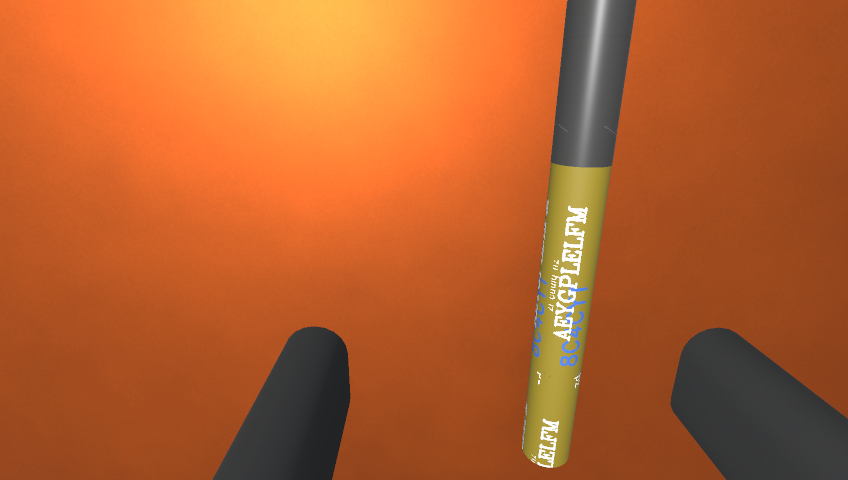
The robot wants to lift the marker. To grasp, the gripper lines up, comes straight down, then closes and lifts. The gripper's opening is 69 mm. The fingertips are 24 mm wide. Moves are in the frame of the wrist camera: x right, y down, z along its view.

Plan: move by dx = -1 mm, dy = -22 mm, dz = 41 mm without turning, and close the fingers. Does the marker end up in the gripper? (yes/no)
no
